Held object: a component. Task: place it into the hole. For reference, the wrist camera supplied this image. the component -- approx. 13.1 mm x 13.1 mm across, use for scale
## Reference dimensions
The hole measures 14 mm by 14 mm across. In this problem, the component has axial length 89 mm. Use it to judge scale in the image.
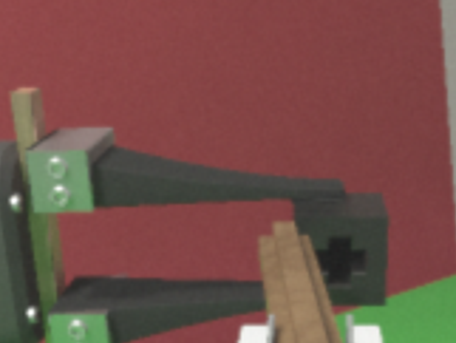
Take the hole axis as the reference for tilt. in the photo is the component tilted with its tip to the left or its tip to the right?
left
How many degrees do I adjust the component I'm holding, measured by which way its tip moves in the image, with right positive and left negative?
6°
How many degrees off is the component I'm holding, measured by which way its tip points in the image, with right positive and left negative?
-6°
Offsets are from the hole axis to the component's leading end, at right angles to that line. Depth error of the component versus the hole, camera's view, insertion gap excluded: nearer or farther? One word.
nearer
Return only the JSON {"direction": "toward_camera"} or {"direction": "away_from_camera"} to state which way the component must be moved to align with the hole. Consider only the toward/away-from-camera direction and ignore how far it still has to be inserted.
{"direction": "away_from_camera"}
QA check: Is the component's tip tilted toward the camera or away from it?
The tip is tilted 2° toward the camera.
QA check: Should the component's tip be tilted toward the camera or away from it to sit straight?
The tip should be tilted 2° away from the camera.
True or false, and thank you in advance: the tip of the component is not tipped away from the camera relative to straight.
True
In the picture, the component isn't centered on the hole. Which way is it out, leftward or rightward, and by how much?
Leftward, 15.6 mm
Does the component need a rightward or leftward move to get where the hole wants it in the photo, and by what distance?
Rightward, 15.6 mm
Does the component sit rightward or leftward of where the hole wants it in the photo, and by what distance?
Leftward, 15.6 mm
